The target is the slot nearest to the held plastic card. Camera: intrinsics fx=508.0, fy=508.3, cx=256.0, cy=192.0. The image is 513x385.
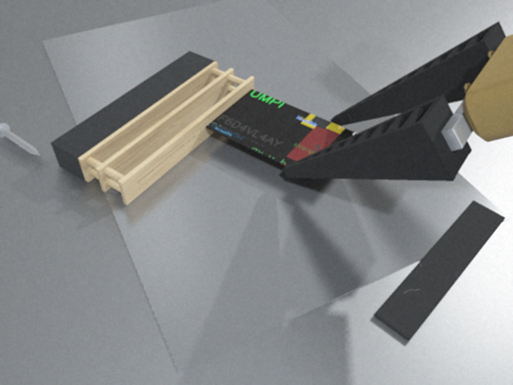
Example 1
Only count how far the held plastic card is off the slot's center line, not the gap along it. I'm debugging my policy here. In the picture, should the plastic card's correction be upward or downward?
Downward
